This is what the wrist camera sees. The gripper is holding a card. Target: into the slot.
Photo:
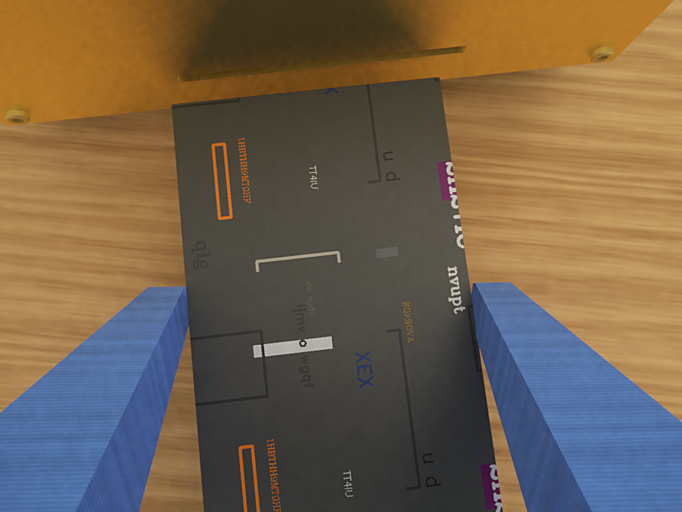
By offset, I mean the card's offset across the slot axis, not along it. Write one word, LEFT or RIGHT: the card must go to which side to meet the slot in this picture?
RIGHT
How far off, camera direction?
5 mm too far from the camera.
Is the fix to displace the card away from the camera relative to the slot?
No
